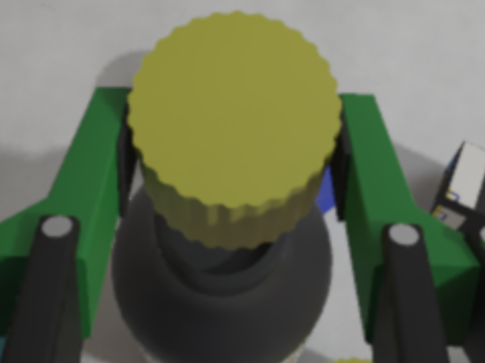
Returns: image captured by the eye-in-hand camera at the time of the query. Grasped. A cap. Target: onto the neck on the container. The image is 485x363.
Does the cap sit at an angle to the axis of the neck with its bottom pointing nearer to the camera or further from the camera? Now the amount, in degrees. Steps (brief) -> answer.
If it were straight, the cap would be seen about 21° from end-on
It's seen about 21° from end-on
Its back end leans 21 - 21 = 0°
Final answer: 0 deg

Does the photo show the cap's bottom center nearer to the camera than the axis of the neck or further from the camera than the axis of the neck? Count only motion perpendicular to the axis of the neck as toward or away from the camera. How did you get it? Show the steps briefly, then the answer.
Bottom at [233, 154], neck at [222, 216]
Gap along the axis ≈ 35.8 mm
Pushed straight on, it lands at [232, 203]
Its miss has a component of 13.0 px further from the camera
Scale that way ≈ 3.64 px/mm
Offset = 13.0 / 3.64 = 3.6 mm
Final answer: Further

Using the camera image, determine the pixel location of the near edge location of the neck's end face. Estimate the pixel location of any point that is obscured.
[221, 286]

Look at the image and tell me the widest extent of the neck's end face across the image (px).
133 px

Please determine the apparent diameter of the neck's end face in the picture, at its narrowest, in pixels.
131 px

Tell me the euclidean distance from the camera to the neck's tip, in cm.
21.7 cm
